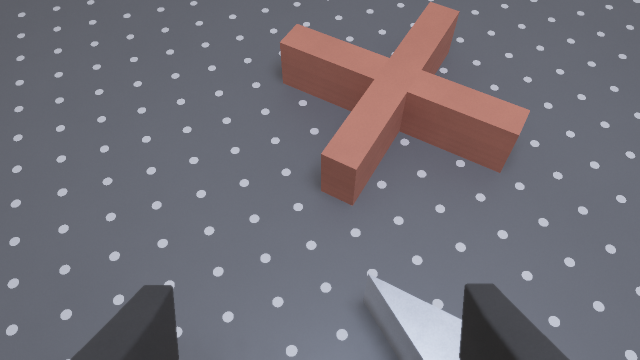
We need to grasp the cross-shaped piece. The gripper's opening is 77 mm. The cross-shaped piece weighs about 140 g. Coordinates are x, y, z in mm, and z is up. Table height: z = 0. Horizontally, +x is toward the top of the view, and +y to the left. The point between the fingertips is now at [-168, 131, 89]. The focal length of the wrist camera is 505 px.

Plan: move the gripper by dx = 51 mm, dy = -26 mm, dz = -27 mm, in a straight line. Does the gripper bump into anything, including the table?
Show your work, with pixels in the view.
Path of the gripper's tip: [318, 323] to [388, 213]
Height above the table: 89 mm to 61 mm
Nothing is in the way.
Answer: No.
